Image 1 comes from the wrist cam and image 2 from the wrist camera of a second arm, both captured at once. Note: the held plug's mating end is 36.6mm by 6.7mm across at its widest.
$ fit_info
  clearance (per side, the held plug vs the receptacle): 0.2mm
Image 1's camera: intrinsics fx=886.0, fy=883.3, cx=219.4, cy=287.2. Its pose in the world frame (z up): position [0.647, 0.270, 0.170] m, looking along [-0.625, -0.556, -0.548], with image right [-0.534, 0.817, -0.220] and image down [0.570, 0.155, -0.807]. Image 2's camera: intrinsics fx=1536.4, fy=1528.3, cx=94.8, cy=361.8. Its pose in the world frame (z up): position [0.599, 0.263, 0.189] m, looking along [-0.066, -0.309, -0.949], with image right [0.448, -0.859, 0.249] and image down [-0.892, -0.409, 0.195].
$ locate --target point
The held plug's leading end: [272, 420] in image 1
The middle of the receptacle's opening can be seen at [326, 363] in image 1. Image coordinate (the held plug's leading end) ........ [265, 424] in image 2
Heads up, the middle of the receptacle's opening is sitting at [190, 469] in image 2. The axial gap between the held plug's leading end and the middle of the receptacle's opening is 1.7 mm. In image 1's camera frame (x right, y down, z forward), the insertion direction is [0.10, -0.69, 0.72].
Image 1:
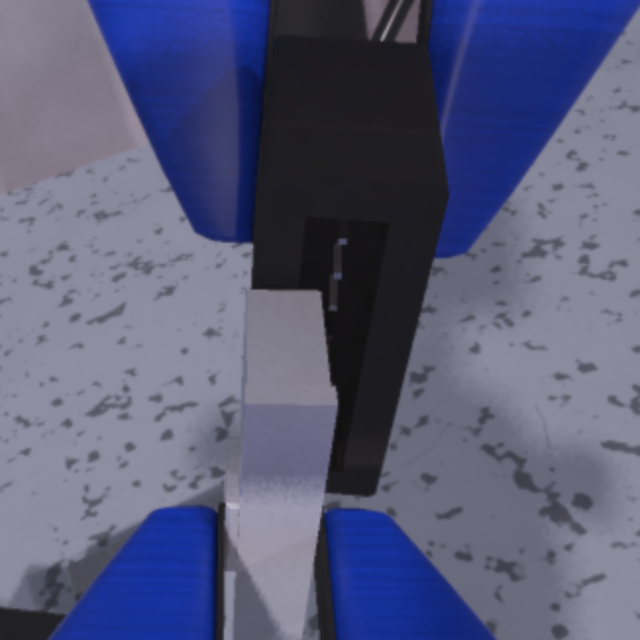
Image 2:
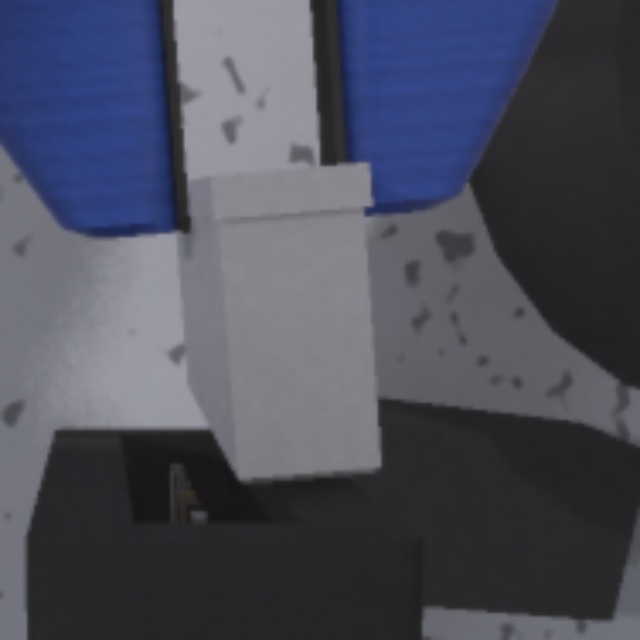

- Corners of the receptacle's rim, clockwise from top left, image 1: [305, 216], [389, 222], [341, 473], [279, 467]
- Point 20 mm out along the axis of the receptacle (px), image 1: [323, 545]
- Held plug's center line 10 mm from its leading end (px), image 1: [275, 501]
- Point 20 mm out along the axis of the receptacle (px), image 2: [192, 95]
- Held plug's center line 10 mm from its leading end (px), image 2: [253, 254]
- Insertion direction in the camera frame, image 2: [0.00, 1.00, 0.05]
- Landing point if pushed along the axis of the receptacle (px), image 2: [265, 453]
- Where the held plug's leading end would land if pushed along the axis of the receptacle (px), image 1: [273, 407]

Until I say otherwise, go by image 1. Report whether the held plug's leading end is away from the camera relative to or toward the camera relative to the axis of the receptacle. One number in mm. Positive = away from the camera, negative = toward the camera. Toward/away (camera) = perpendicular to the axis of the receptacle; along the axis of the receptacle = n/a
+7

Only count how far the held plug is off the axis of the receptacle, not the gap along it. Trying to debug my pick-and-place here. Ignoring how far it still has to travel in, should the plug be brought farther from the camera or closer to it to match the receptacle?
Closer

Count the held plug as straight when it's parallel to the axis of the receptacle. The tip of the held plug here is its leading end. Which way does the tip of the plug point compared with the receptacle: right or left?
Left

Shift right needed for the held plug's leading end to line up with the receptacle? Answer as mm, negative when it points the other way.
+5

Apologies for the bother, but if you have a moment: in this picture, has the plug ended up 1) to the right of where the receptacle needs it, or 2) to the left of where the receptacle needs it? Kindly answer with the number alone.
2

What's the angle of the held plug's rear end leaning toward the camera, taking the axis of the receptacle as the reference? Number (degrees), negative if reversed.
+3

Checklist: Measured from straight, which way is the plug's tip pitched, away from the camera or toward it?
The tip is pitched 3° away from the camera.
